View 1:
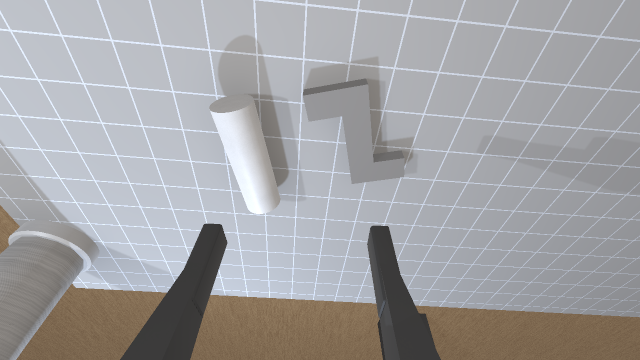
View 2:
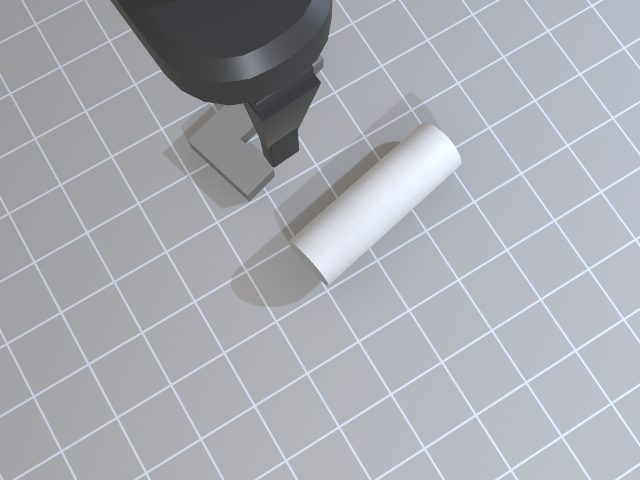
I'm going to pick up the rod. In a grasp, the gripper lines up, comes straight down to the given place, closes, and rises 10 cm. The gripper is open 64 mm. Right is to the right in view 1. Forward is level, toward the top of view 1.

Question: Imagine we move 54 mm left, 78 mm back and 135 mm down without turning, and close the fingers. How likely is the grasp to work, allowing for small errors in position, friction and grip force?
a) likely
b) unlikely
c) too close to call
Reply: a

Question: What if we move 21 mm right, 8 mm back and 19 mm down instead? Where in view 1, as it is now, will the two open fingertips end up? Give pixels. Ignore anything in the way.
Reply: (278, 214) and (401, 215)

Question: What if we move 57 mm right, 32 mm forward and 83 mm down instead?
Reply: (344, 91) and (449, 93)

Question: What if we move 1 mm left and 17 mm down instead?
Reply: (231, 207) and (361, 208)

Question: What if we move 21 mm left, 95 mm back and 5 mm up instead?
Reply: (222, 333) and (320, 335)
